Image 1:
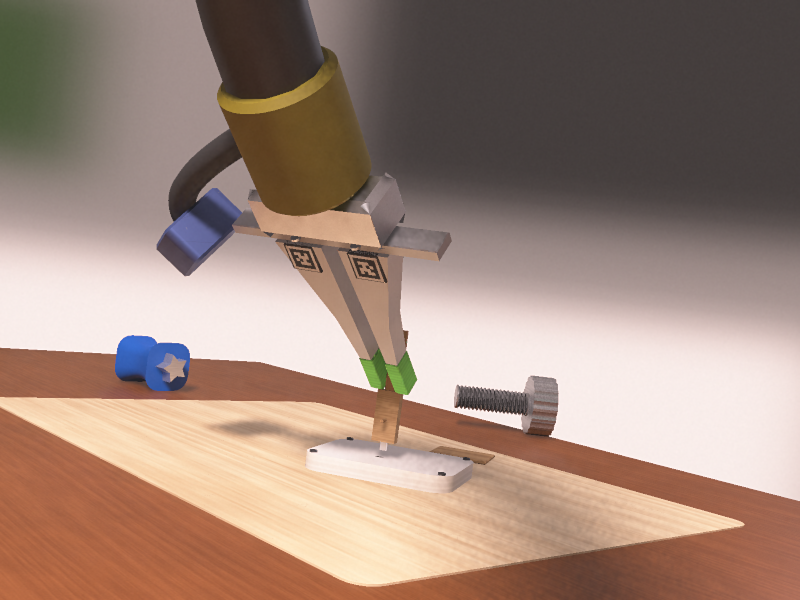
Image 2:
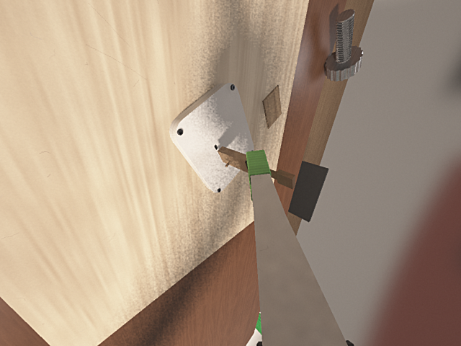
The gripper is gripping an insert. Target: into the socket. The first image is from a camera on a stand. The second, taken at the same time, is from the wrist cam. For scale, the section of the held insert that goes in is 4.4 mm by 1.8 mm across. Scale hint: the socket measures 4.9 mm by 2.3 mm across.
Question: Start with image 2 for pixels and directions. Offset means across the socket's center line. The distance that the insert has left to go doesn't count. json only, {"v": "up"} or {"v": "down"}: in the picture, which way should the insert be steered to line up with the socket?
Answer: {"v": "up"}
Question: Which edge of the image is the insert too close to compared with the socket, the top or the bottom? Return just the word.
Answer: bottom
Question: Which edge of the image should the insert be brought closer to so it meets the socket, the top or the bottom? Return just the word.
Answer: top
